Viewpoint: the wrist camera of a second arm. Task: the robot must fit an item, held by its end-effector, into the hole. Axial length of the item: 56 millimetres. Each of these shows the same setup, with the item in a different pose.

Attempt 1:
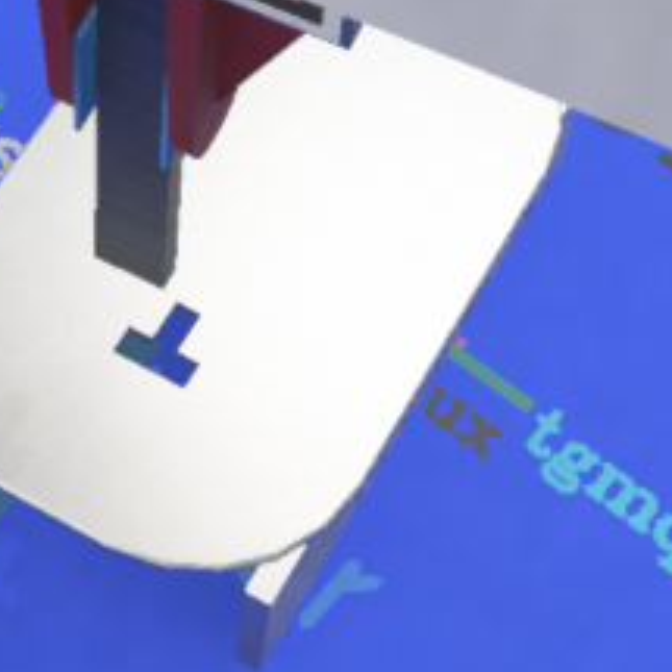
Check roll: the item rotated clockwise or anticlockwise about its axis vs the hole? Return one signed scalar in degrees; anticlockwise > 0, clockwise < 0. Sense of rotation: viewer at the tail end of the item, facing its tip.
1
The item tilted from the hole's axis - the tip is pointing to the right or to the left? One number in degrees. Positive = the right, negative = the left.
0
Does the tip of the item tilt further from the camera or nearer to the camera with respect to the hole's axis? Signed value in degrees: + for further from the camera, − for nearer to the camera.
0
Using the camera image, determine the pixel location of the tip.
x=147, y=244
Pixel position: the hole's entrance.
x=168, y=338
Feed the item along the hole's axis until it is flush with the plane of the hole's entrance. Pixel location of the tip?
x=144, y=314
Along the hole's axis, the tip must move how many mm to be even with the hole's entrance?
15 mm

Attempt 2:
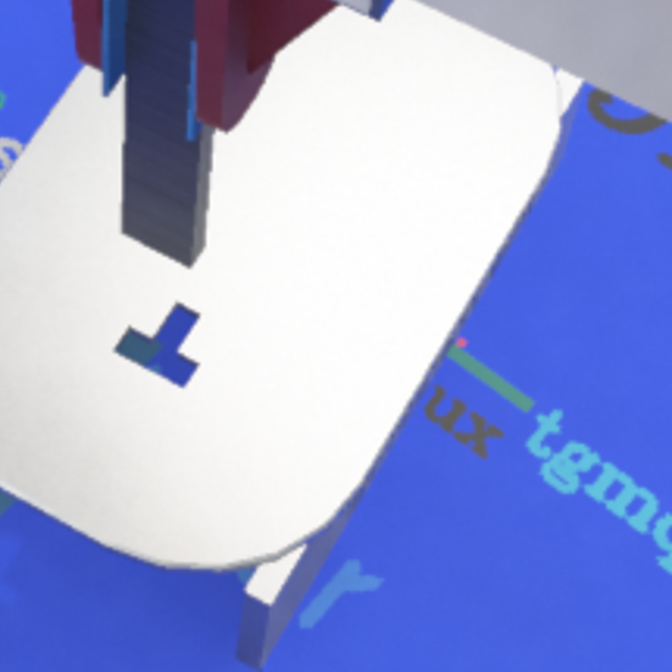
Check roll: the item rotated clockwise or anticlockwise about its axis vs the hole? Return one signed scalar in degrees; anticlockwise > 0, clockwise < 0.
0
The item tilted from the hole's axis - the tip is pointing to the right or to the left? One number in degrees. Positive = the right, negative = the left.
0
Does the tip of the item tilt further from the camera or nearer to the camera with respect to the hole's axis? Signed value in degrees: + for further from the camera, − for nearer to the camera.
0
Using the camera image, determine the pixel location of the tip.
x=176, y=221
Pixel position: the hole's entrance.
x=168, y=338
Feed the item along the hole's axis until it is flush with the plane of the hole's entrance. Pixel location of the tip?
x=168, y=338
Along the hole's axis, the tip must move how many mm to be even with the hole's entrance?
25 mm

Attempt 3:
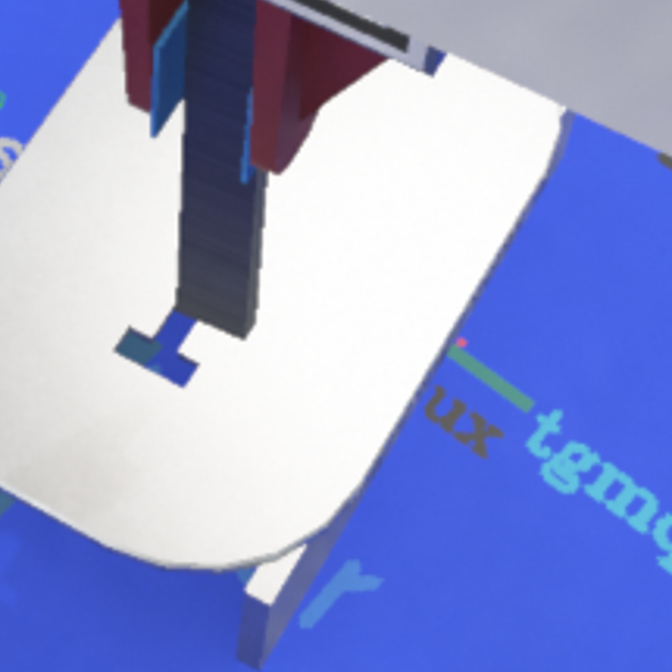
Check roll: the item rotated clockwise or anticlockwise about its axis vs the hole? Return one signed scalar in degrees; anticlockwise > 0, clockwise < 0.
1
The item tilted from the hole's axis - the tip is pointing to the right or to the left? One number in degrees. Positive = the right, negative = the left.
1
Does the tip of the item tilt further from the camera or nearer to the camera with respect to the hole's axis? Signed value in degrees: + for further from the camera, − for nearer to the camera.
-11
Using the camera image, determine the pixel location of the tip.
x=228, y=300
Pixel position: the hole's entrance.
x=168, y=338
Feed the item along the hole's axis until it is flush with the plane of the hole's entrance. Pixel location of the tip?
x=222, y=352
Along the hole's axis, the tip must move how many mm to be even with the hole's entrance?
12 mm

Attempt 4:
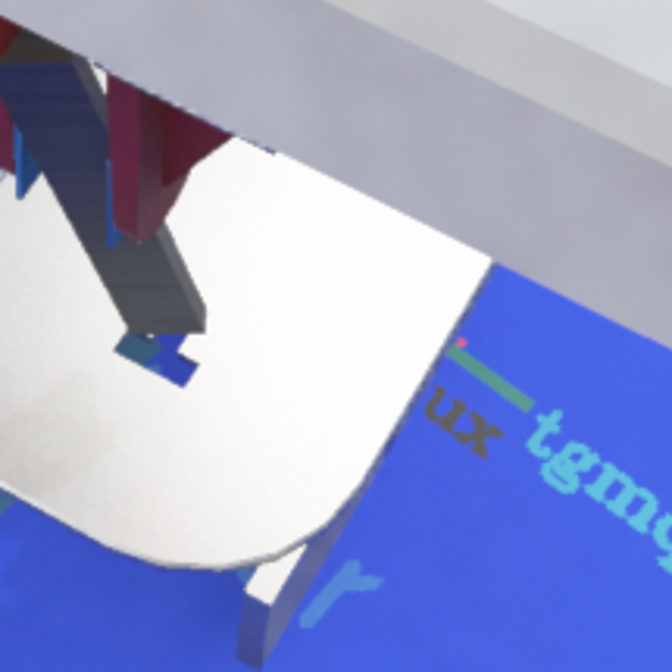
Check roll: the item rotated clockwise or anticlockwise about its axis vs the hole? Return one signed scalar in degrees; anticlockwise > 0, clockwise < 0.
24
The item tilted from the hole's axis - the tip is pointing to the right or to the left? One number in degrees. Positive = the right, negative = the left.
14
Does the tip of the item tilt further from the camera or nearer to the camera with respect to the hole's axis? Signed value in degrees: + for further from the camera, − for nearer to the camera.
3
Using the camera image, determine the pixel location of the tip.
x=171, y=298
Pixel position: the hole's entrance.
x=168, y=338
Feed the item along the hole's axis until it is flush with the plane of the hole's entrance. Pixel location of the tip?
x=168, y=338
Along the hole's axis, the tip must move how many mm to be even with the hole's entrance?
9 mm

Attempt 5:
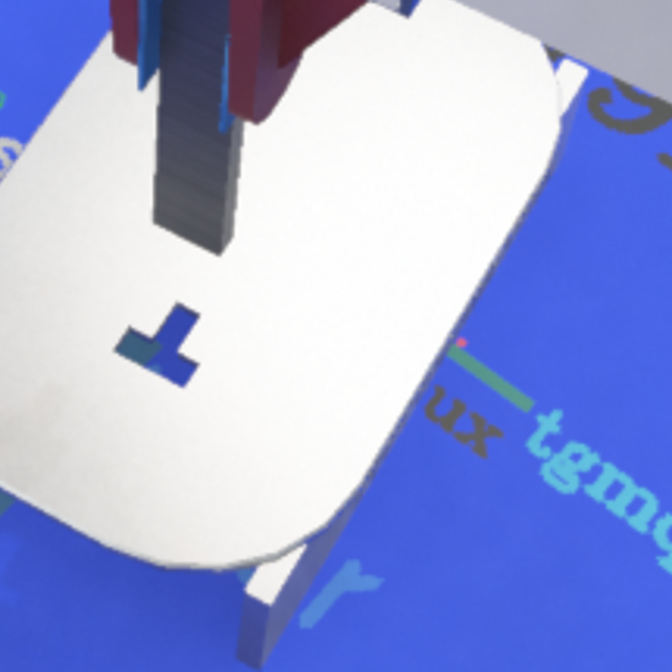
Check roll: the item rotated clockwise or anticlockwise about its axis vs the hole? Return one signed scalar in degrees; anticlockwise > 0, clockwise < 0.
0
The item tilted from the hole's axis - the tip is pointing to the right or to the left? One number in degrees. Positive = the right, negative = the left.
0
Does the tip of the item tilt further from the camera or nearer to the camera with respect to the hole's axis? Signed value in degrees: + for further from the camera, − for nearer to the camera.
0
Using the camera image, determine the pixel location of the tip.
x=205, y=211
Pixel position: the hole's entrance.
x=168, y=338
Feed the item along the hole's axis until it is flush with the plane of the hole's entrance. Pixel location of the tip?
x=198, y=293
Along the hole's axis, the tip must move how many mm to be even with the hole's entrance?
17 mm

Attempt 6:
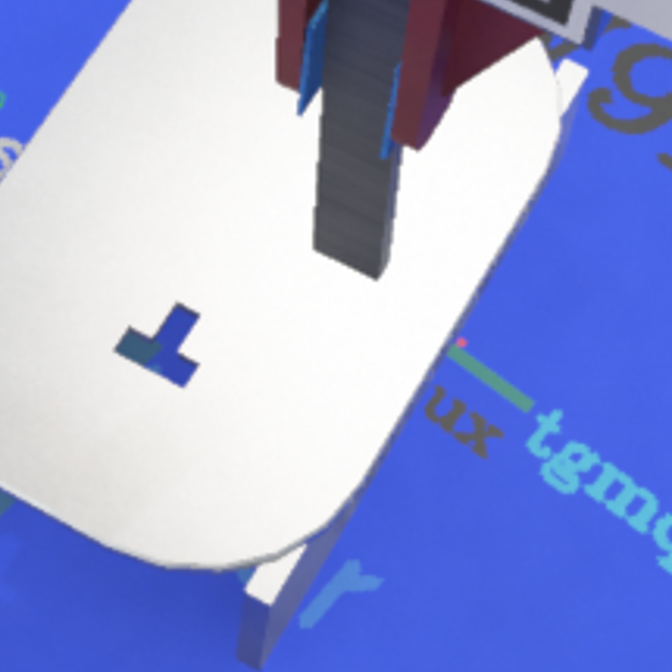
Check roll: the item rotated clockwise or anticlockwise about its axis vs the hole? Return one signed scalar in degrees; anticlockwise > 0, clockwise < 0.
0
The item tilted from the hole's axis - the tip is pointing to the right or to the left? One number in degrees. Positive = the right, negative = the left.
2
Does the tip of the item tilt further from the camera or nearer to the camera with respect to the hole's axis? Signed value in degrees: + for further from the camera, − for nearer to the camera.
-1
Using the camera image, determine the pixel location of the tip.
x=362, y=238
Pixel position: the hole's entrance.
x=168, y=338
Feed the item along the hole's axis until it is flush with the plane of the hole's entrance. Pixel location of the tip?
x=354, y=277
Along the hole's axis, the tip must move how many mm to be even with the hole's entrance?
9 mm

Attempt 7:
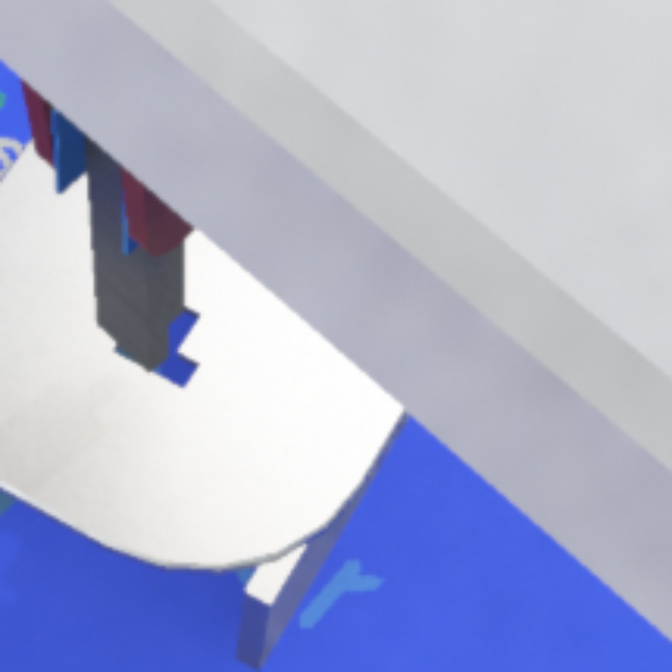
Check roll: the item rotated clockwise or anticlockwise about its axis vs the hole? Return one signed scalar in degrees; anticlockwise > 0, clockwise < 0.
-17
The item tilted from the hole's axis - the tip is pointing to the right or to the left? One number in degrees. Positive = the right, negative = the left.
2
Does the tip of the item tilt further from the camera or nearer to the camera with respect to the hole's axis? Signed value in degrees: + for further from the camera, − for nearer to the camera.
-1
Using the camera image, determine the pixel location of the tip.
x=150, y=325
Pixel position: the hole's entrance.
x=168, y=338
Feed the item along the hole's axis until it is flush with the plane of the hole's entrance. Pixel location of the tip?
x=149, y=352
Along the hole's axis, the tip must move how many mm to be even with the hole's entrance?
6 mm

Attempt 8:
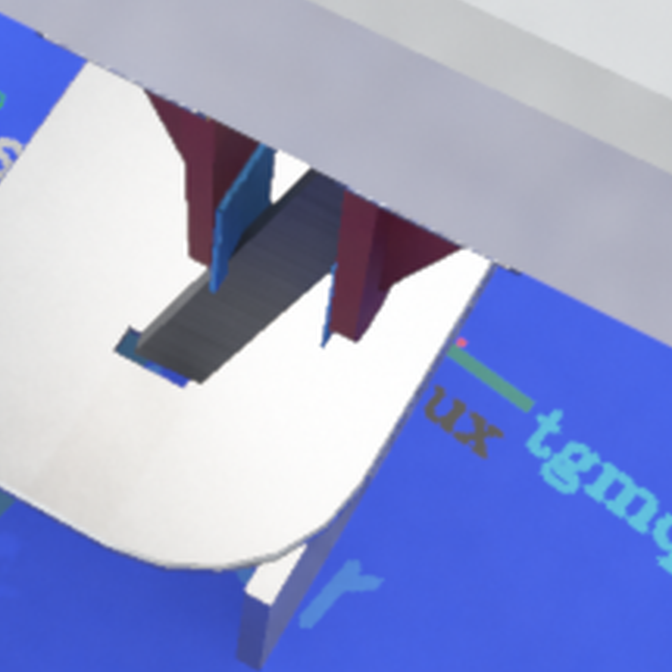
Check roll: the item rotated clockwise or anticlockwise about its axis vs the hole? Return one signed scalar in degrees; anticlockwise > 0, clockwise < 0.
11
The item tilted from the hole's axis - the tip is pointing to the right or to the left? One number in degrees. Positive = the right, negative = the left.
-17
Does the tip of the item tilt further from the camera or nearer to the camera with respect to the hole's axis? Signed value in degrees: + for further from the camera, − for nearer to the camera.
9
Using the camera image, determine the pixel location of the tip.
x=180, y=336
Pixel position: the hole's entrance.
x=168, y=338
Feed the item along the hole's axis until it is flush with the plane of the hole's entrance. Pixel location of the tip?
x=179, y=344
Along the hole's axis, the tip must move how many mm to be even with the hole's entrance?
2 mm
